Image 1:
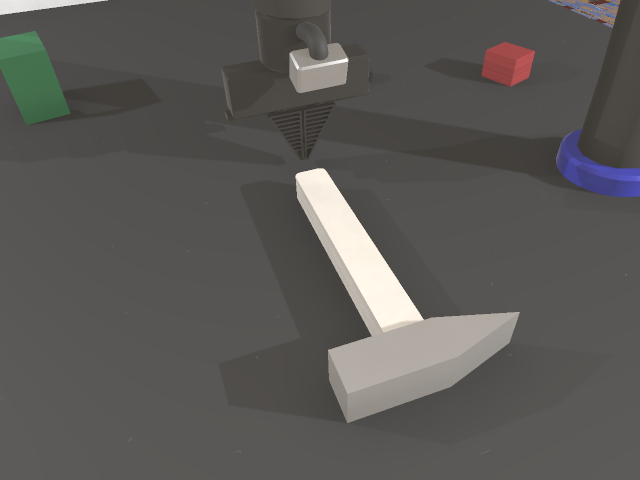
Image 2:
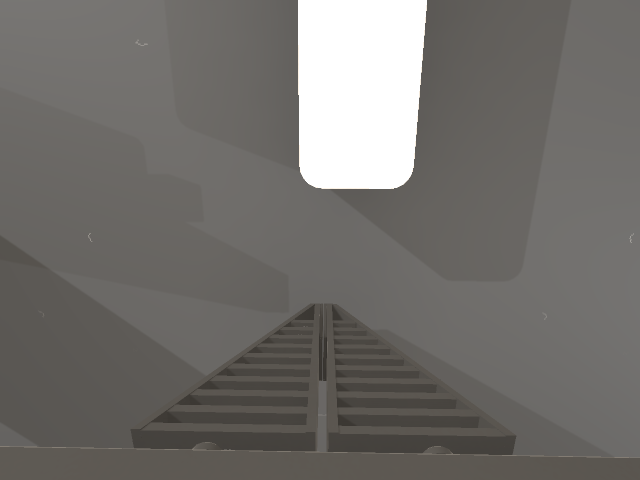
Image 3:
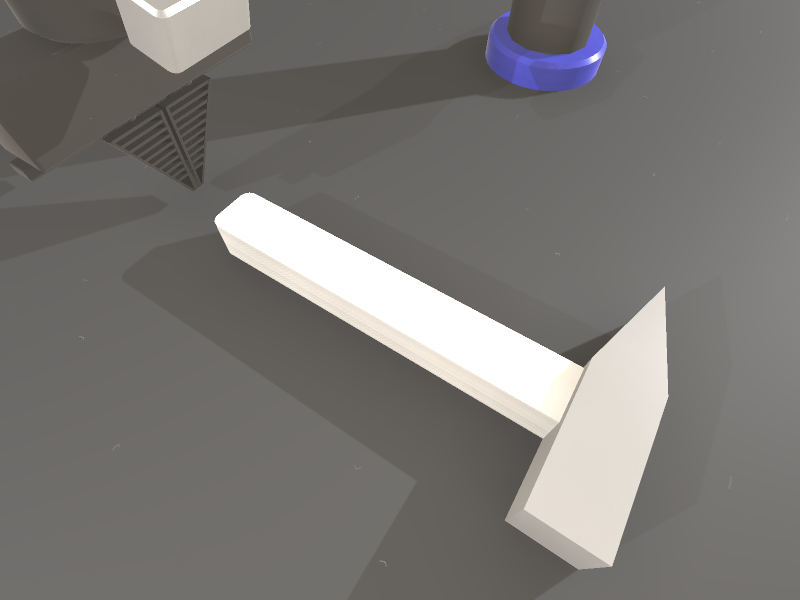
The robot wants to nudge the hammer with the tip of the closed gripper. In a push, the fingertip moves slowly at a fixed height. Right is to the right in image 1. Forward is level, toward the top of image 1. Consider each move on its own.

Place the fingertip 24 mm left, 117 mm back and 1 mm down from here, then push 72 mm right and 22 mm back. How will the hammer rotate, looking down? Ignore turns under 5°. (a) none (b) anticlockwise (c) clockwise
c

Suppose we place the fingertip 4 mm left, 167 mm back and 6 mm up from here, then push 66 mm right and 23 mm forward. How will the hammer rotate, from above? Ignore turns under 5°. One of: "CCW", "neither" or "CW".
CW

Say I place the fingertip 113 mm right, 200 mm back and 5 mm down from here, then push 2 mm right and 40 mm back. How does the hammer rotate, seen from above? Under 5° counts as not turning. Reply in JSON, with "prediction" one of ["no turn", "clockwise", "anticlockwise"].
{"prediction": "clockwise"}

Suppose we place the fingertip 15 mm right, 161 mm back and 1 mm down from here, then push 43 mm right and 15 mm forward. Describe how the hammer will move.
It slides, and turns clockwise by about 20° (seen from above).

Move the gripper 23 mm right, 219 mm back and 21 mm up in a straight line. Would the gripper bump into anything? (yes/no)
yes

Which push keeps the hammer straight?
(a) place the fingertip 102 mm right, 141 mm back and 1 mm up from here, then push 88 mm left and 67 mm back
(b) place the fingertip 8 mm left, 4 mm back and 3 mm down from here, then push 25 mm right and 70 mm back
(b)

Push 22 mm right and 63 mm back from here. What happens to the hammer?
It slides along with almost no turn.

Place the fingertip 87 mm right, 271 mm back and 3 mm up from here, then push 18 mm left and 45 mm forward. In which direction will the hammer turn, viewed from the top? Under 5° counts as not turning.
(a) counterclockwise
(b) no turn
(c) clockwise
b

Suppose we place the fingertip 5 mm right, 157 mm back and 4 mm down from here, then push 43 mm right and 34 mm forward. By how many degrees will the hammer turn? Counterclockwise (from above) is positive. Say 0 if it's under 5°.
-18

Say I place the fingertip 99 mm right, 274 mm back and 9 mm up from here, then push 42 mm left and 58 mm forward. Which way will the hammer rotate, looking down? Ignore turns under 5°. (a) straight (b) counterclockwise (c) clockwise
a
